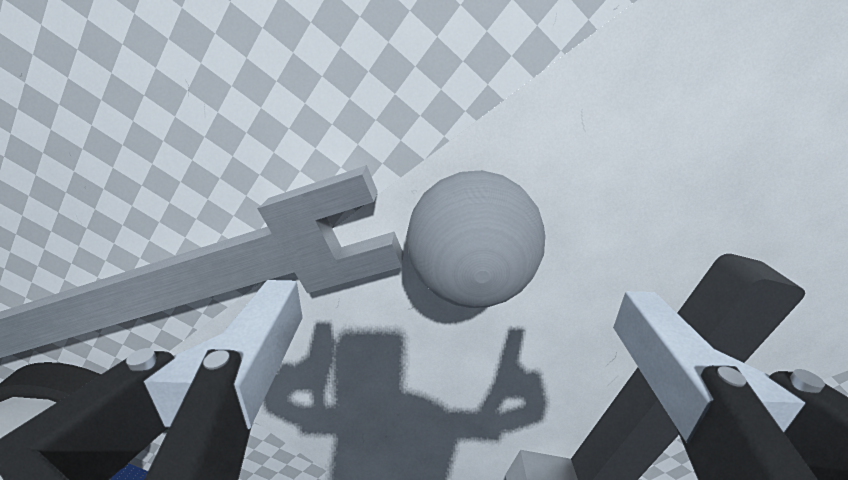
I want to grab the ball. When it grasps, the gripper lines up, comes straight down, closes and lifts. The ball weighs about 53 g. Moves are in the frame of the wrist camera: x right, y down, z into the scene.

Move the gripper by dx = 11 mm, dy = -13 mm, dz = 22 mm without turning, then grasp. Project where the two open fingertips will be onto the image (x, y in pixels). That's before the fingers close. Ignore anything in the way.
[354, 251] and [618, 259]

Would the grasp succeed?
No

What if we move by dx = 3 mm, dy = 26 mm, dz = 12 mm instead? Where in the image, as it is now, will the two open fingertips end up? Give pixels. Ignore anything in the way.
[323, 376] and [608, 385]

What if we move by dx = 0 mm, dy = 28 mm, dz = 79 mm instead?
[352, 331] and [535, 336]

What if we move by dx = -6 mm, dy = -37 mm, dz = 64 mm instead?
[332, 197] and [531, 203]

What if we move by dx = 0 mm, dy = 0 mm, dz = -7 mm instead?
[291, 304] and [632, 315]

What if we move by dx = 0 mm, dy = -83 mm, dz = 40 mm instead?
[333, 73] and [565, 80]

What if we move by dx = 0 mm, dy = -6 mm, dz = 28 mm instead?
[325, 271] and [578, 279]

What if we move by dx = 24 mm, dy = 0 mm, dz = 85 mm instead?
[401, 273] and [579, 279]
